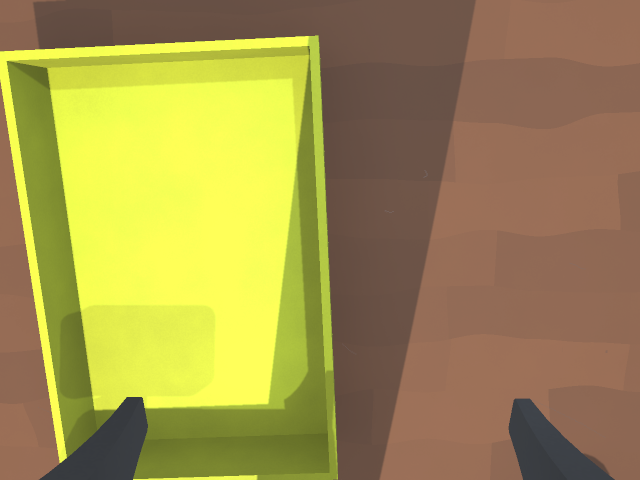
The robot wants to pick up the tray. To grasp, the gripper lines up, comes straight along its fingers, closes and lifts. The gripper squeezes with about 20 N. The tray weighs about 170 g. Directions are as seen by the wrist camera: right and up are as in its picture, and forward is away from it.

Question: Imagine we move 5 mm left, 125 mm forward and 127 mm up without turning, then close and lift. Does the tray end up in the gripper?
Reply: No.

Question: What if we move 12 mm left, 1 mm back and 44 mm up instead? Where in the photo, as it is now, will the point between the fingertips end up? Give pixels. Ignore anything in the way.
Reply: [270, 204]
